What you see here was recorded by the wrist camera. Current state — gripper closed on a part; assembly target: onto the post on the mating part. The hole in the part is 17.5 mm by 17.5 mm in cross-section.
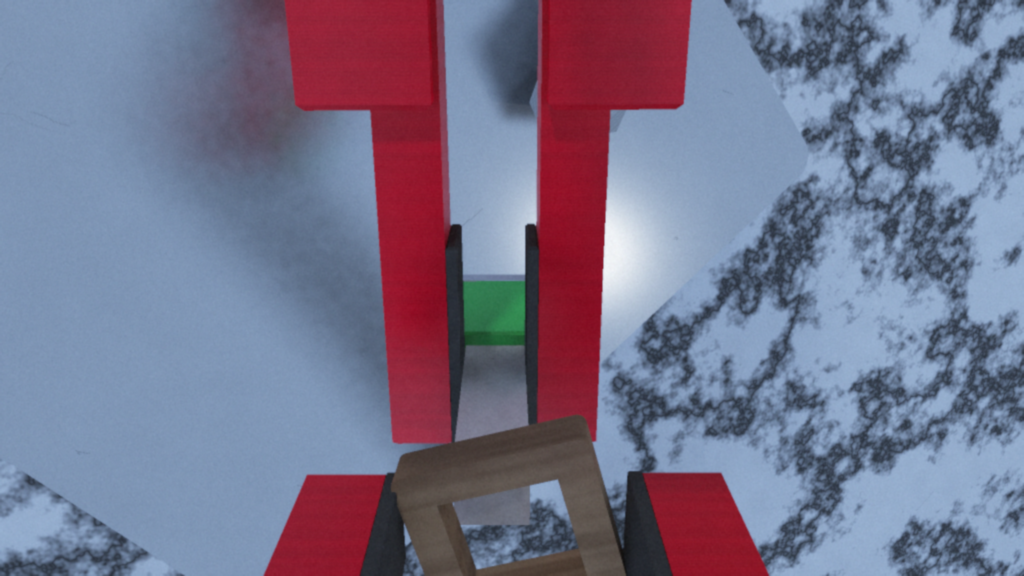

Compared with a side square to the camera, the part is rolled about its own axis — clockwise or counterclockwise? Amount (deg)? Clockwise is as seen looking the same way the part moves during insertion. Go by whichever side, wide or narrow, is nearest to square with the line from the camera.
18.4° counterclockwise

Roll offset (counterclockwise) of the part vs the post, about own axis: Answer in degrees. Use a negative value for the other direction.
15.7

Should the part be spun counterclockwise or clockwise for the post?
Clockwise

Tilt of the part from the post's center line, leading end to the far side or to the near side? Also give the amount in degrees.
0.1° to the far side

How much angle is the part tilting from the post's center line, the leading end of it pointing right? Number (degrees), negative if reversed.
2.6

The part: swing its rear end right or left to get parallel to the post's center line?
right

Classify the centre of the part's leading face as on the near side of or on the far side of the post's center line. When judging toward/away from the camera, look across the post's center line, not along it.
near side

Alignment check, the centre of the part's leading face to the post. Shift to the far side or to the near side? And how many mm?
1.8 mm to the far side

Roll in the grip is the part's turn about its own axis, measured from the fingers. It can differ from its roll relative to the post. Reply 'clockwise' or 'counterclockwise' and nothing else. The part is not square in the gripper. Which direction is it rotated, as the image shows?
counterclockwise

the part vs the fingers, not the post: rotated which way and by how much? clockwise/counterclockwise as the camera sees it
counterclockwise, 15.7°

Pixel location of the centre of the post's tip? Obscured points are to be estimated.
(491, 493)

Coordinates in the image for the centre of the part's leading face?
(515, 512)

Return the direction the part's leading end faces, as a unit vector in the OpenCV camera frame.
[0.04, -0.35, 0.94]

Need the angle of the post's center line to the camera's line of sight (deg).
35.4

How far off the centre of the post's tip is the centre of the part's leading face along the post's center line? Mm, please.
7.3 mm

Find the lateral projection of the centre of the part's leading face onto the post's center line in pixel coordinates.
(490, 522)

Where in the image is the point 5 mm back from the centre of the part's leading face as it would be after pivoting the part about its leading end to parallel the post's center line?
(515, 533)

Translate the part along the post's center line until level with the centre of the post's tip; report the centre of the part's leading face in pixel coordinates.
(514, 484)
